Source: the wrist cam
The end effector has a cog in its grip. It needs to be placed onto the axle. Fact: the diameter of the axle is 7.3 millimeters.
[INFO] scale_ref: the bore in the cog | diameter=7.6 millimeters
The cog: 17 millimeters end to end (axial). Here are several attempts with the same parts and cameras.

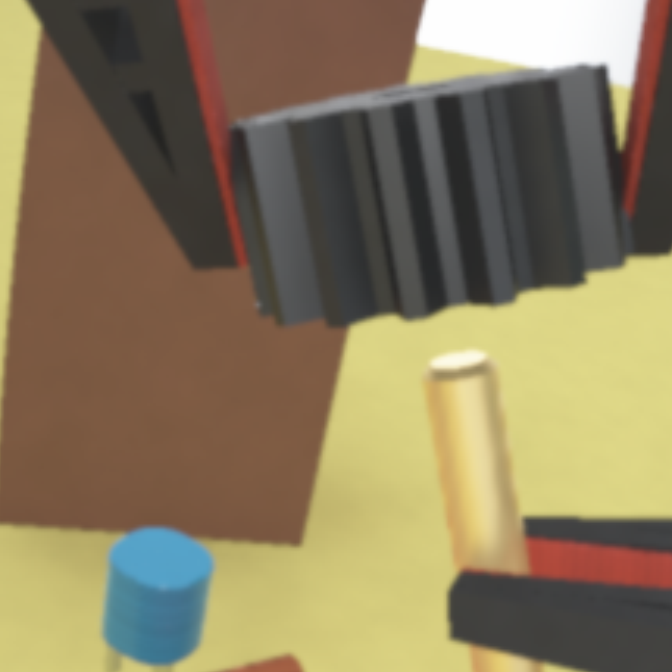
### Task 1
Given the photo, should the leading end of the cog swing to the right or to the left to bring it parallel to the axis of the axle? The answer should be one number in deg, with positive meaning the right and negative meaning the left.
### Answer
0
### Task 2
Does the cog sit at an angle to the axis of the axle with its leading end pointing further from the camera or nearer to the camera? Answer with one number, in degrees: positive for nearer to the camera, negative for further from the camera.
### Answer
0
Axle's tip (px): (457, 359)
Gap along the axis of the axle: 7.9 mm

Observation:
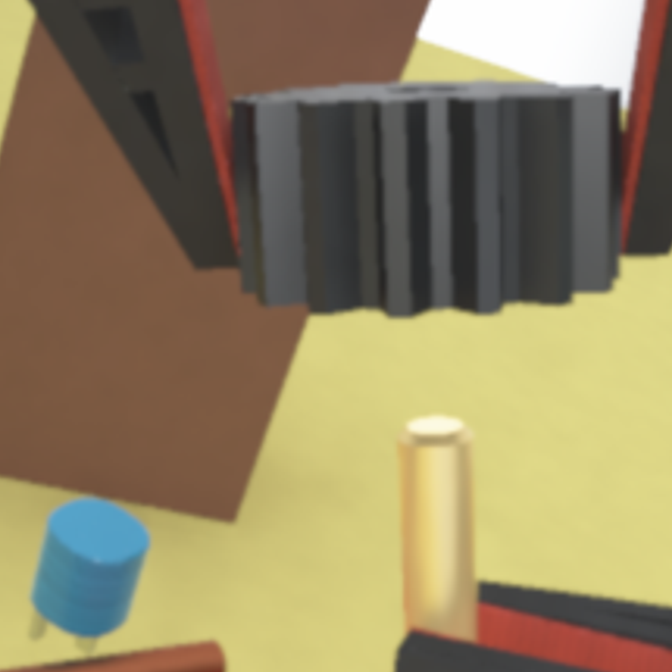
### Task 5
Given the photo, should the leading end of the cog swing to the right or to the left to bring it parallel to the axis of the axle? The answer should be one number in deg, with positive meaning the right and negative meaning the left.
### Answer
0
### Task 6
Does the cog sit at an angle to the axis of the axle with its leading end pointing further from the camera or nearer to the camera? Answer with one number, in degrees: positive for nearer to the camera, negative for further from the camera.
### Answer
0
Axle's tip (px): (434, 425)
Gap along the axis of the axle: 14.1 mm

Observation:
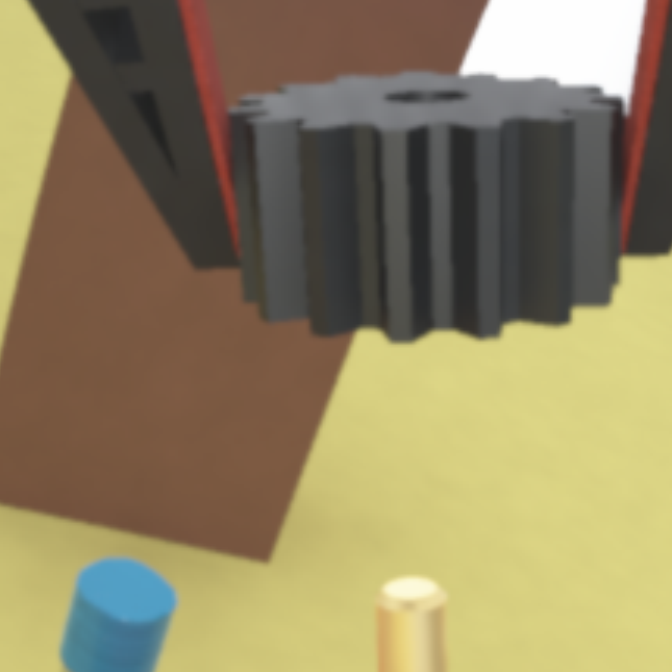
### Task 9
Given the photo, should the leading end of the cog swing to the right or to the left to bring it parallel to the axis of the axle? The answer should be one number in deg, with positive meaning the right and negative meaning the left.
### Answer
0
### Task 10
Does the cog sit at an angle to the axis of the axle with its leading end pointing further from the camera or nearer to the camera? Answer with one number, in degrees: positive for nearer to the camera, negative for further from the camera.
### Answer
-7
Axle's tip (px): (410, 588)
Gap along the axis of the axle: 31.1 mm

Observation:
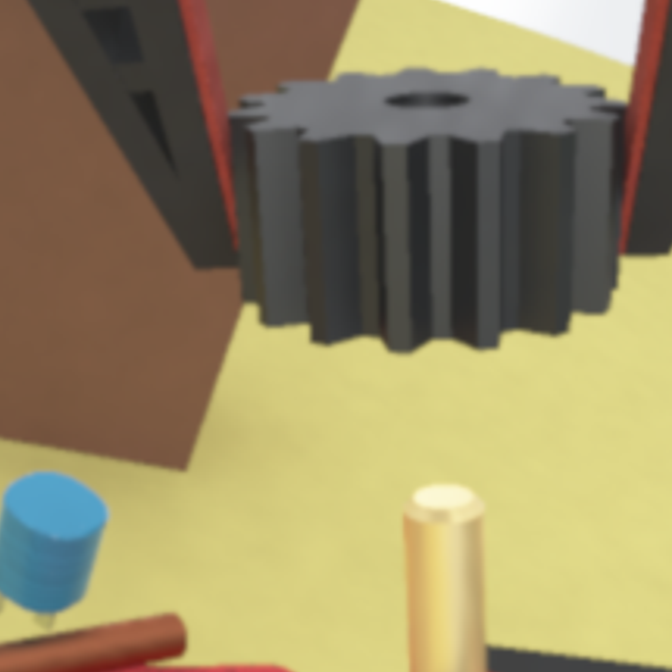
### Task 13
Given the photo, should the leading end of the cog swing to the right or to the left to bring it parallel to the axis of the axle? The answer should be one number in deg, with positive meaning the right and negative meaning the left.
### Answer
0
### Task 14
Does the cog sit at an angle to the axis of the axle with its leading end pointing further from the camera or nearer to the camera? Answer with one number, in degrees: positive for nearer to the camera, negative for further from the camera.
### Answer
-5
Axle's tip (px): (443, 496)
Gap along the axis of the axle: 16.1 mm

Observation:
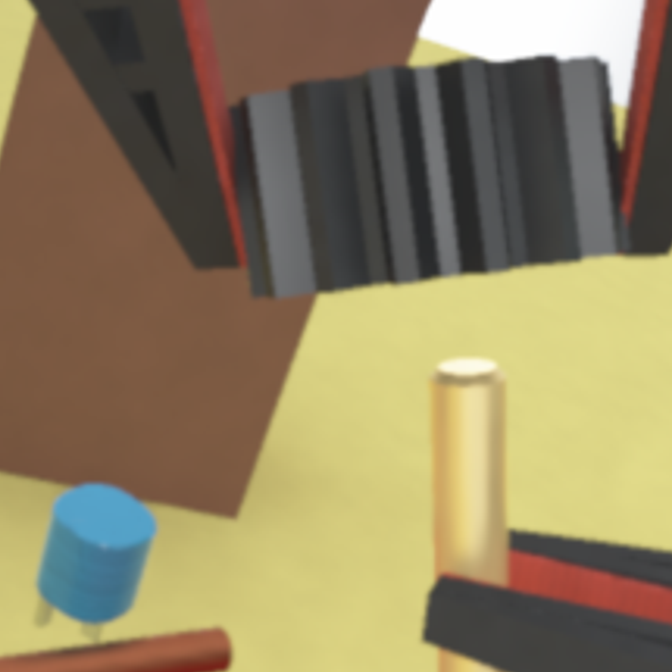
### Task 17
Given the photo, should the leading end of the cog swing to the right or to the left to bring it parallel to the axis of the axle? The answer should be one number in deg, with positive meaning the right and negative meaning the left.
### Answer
-6
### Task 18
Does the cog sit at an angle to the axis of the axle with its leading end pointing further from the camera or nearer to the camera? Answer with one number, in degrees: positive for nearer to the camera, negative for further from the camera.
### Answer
8
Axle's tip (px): (467, 366)
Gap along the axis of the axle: 9.2 mm

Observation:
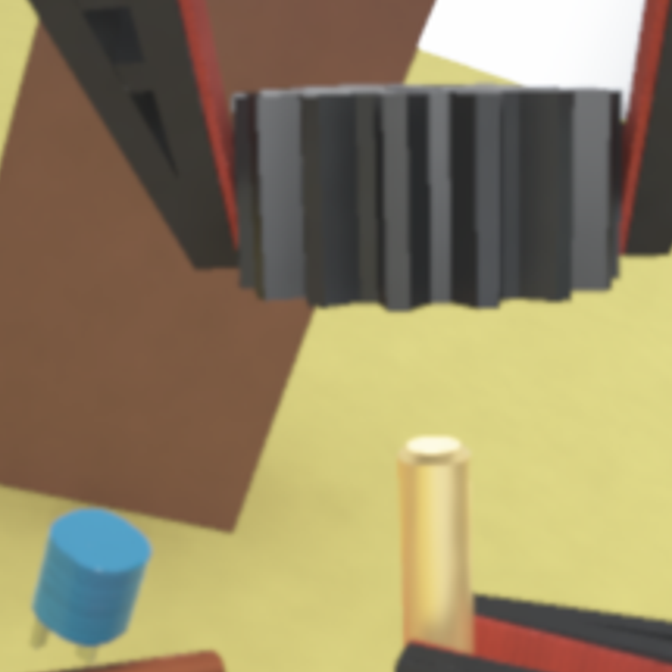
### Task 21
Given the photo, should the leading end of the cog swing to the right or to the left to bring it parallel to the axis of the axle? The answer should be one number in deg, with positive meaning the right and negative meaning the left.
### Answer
1
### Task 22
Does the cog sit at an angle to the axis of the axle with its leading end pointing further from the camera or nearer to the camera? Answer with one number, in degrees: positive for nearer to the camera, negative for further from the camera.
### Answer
1
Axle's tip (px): (433, 444)
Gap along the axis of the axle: 17.4 mm
